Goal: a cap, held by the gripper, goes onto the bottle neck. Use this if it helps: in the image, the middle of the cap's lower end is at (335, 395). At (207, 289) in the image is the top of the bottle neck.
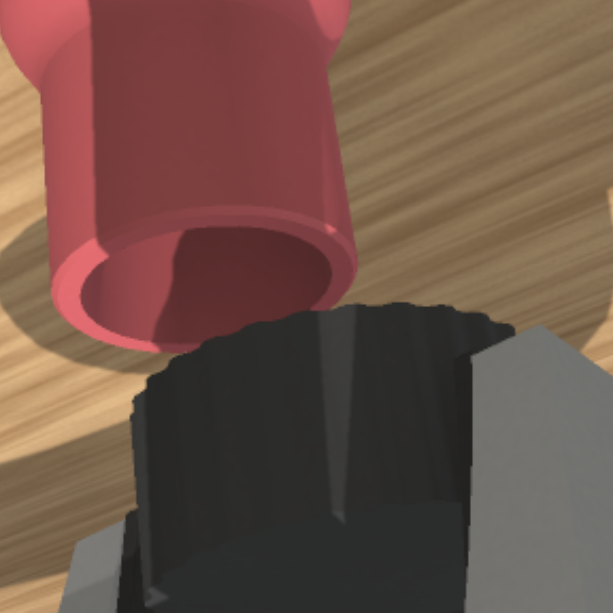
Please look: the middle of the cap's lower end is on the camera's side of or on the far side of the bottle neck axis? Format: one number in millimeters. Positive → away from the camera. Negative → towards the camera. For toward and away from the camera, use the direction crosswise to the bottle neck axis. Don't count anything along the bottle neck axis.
4.6

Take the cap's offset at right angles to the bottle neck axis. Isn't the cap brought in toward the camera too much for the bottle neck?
No

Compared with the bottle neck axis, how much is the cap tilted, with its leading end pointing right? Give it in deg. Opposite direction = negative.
0.0

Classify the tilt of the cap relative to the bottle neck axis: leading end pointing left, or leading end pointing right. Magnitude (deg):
0.0°
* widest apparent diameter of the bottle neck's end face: 296 px
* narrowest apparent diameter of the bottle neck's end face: 135 px
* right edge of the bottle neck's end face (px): (352, 270)
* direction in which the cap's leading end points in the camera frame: [-0.15, -0.86, 0.48]
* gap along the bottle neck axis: 8.1 mm
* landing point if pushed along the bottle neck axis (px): (321, 301)
